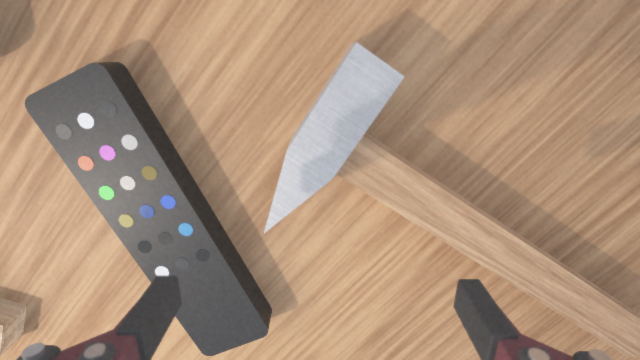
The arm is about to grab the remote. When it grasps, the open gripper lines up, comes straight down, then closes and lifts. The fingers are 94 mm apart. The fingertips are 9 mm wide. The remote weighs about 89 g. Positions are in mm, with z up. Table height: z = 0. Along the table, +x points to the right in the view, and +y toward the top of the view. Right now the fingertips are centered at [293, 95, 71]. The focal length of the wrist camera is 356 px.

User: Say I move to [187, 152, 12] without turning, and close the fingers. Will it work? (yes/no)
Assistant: yes

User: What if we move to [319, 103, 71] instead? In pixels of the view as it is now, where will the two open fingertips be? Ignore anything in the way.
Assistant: [255, 268] and [536, 271]

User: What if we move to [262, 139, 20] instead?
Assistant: [140, 130] and [355, 133]

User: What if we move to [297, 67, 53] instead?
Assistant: [214, 319] and [440, 321]

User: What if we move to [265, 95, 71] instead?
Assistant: [98, 290] and [372, 293]
